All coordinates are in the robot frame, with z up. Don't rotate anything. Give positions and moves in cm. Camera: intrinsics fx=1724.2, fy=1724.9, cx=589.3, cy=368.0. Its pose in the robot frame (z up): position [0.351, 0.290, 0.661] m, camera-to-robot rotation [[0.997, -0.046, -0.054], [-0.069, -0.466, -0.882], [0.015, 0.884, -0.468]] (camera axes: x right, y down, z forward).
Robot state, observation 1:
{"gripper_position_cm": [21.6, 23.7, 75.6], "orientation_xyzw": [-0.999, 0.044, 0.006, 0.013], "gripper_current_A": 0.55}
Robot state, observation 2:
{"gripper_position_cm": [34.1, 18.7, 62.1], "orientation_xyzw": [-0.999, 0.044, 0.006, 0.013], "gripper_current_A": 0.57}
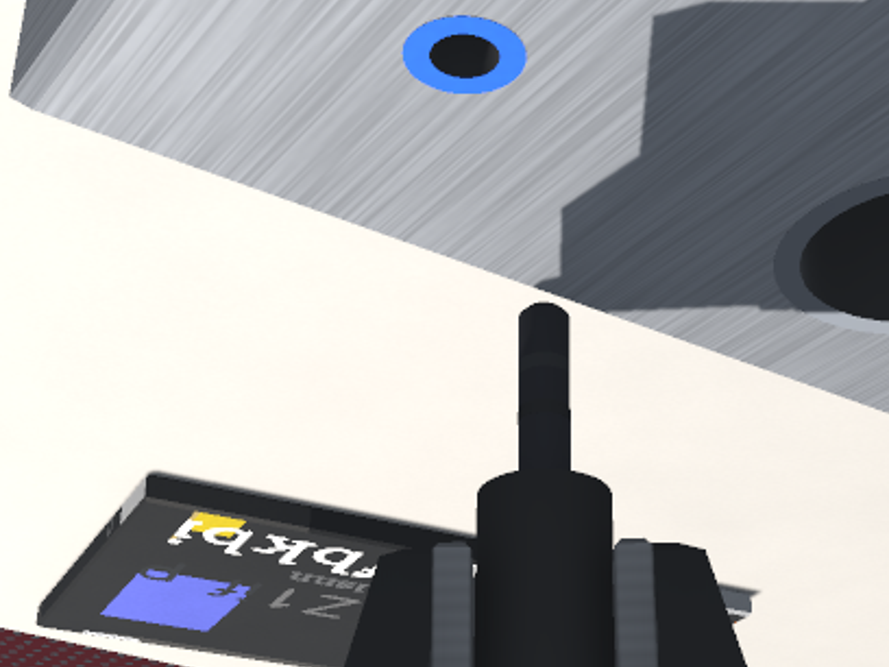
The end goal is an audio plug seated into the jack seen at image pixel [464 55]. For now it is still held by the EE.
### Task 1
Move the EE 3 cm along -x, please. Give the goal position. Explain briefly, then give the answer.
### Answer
Now at [34.1, 18.7, 62.1]
Move by [-3.0, 0.0, 0.0]
x: 34.1 - 3.0 = 31.1
y: 18.7 + 0.0 = 18.7
z: 62.1 + 0.0 = 62.1
So: [31.1, 18.7, 62.1]

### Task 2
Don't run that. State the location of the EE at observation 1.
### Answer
[21.6, 23.7, 75.6]

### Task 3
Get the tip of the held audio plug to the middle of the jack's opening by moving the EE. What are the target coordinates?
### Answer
[33.9, 21.4, 62.0]
